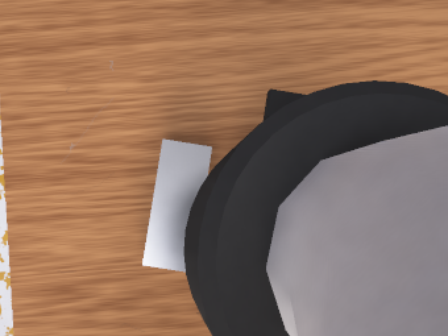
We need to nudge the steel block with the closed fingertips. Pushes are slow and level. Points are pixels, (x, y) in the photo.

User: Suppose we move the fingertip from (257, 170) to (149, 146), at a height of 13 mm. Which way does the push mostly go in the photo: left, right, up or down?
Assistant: left

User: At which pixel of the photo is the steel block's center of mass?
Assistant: (176, 206)

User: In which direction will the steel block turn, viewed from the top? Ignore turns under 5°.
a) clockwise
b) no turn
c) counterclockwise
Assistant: c
